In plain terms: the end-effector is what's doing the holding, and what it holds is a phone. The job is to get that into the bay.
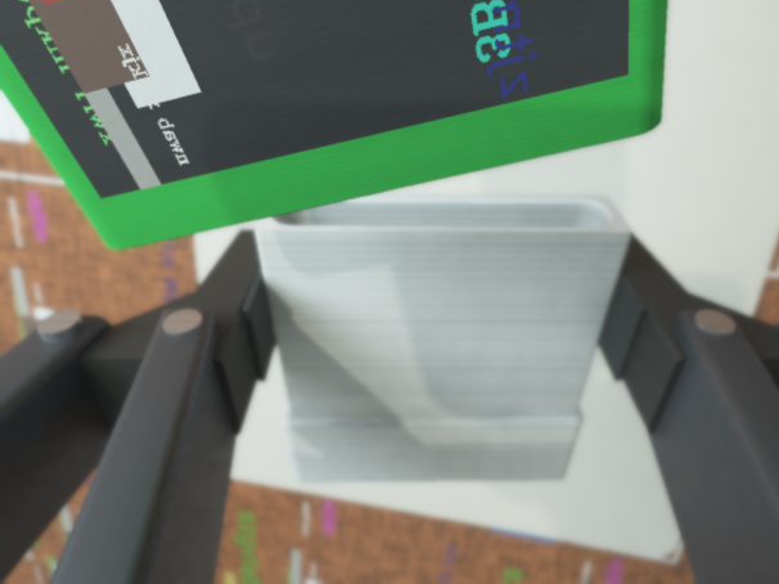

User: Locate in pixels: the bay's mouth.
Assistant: (442, 211)

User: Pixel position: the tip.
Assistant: (368, 179)

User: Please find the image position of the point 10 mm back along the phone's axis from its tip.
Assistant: (332, 63)

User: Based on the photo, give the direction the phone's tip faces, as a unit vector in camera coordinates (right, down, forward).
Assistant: [0.23, 0.79, 0.57]

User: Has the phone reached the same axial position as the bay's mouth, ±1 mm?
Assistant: no

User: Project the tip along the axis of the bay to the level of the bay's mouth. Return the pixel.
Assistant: (373, 330)

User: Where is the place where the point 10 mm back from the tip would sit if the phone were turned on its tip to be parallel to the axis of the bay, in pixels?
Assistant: (363, 59)

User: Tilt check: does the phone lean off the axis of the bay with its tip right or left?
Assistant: right

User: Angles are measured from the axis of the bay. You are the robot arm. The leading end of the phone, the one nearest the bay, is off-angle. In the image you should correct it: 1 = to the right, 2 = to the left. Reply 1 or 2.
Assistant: 2

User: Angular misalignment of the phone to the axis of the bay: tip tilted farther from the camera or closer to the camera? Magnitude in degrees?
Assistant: farther, 1°

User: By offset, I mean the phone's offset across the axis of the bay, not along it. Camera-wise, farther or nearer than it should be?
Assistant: Nearer

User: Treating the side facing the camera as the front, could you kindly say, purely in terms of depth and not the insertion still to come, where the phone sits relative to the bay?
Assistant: In front of it
